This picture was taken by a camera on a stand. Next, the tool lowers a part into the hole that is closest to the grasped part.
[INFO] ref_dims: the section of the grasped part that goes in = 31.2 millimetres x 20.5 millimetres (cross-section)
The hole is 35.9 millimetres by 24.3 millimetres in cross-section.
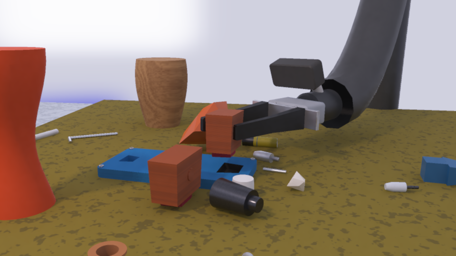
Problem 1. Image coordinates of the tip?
[224, 154]
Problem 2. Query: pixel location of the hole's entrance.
[230, 168]
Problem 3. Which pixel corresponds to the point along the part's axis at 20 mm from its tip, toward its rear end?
[224, 137]
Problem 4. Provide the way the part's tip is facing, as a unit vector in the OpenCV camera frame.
[-0.03, 0.99, 0.16]
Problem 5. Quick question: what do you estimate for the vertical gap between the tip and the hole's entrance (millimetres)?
15.5
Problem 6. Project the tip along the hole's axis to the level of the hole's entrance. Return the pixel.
[224, 167]
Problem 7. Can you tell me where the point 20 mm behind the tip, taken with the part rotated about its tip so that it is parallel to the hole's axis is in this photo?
[224, 137]
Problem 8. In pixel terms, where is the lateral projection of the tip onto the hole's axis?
[230, 155]
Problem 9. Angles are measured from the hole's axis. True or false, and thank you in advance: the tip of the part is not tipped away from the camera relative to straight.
True
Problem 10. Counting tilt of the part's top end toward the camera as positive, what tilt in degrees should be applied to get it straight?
4°
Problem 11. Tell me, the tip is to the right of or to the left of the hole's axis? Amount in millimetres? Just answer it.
7.4 mm left
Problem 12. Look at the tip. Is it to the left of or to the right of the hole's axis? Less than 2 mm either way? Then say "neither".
Left
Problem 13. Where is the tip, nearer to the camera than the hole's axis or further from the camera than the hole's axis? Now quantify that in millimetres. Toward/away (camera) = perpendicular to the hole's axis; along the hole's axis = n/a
Unclear from this view: probably between 5.0 mm nearer and 10.0 mm further. A closer look or another angle would help.
